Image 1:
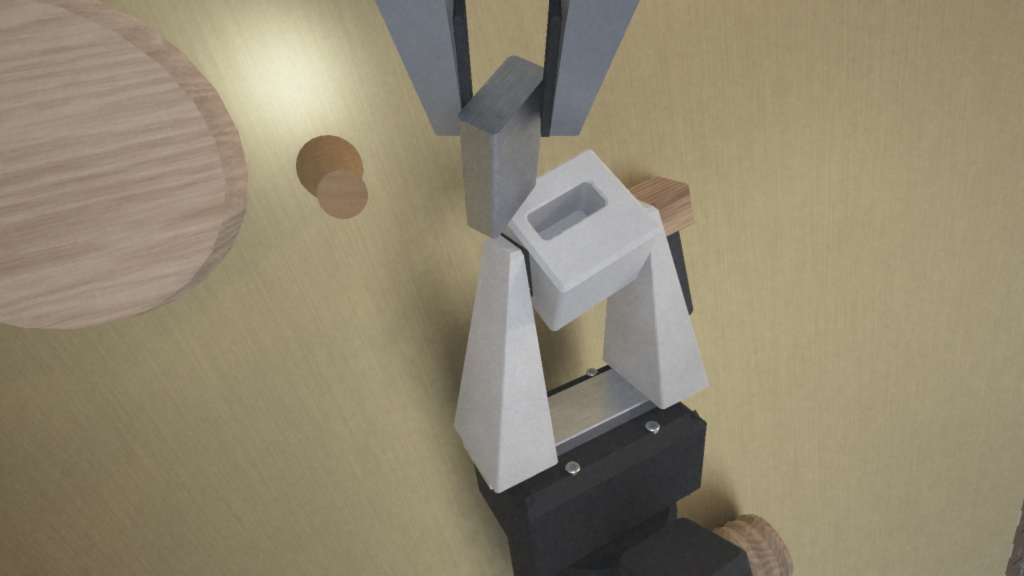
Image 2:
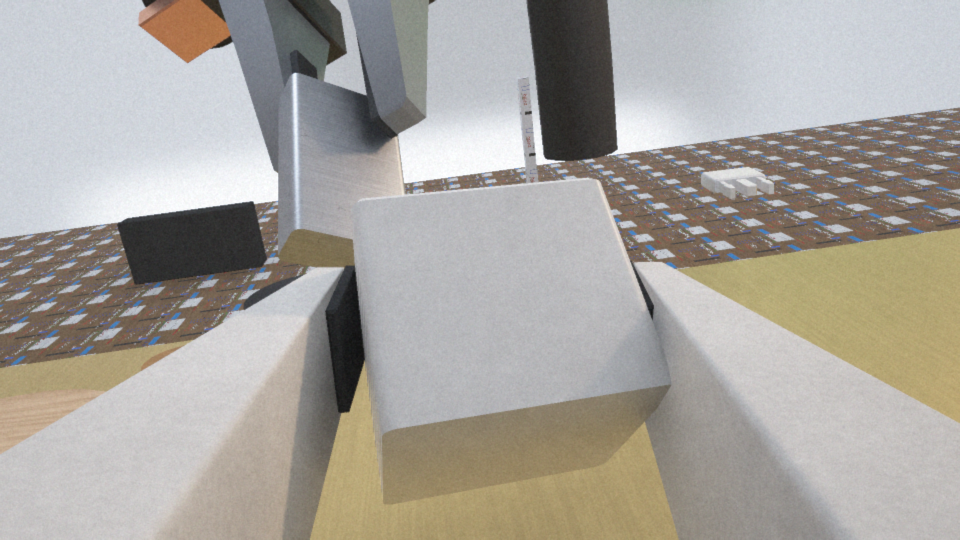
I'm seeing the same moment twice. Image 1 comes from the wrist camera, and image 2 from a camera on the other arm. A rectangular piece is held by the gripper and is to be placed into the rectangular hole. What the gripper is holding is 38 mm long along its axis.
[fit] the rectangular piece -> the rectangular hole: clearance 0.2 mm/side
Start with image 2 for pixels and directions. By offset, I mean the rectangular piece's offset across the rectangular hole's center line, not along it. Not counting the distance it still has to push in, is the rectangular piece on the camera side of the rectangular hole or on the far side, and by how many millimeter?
On the far side, 5.7 mm.
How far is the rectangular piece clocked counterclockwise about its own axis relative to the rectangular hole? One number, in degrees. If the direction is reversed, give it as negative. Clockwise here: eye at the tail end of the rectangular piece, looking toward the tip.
25
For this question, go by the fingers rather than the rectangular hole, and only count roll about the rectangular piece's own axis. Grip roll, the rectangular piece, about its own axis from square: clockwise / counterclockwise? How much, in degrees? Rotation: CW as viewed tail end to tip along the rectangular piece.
clockwise, 31 degrees
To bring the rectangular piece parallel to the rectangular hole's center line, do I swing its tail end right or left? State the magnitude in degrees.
left, 3 degrees
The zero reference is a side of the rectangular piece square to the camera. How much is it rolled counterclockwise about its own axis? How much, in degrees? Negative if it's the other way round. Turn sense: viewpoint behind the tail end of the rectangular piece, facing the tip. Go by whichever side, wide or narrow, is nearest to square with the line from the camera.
24
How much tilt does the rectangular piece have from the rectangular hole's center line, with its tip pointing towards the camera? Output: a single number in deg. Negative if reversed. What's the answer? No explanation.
3
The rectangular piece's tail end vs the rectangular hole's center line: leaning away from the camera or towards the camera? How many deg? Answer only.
away, 3 degrees
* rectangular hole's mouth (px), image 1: (566, 209)
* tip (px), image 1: (502, 202)
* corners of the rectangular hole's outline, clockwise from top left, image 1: (524, 215), (587, 178), (608, 202), (544, 241)
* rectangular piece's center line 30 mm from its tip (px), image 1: (503, 120)
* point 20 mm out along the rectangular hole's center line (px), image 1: (574, 165)
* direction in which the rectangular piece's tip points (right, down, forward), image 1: [-0.02, 0.47, 0.88]
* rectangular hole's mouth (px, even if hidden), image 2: (456, 261)
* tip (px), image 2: (347, 256)
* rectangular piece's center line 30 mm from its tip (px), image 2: (339, 132)
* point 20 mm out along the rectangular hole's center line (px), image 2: (435, 166)
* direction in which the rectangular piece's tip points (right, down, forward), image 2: [0.16, 0.82, -0.54]
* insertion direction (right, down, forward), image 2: [0.20, 0.84, -0.50]
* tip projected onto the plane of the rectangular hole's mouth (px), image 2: (352, 297)
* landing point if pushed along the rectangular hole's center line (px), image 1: (502, 218)
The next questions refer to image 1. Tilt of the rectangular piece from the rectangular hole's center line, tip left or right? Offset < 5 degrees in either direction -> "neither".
neither
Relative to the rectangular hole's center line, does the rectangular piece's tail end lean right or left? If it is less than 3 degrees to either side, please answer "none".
none
